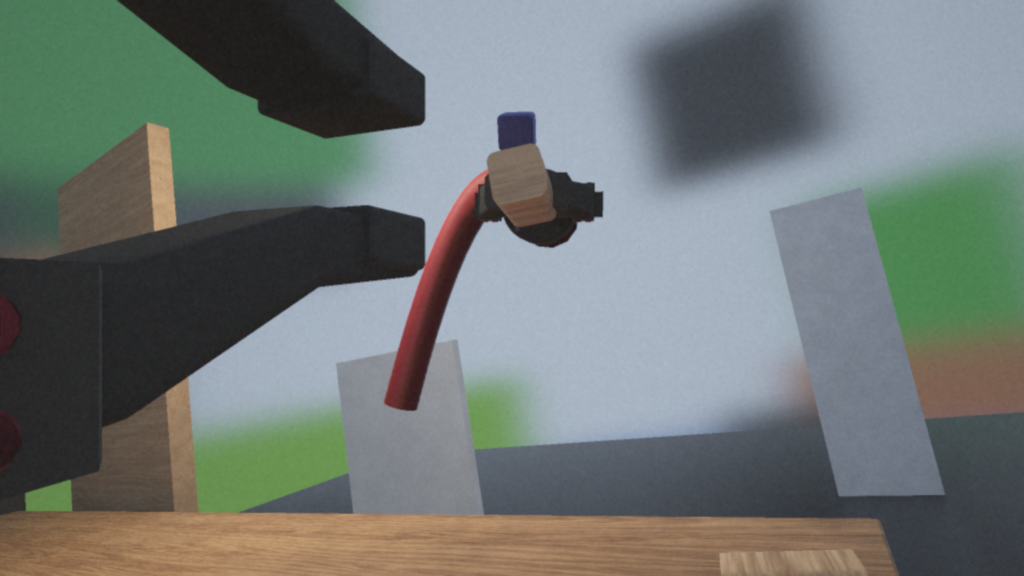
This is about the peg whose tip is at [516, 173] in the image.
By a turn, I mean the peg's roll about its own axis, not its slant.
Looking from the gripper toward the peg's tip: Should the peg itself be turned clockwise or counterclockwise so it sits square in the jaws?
counterclockwise
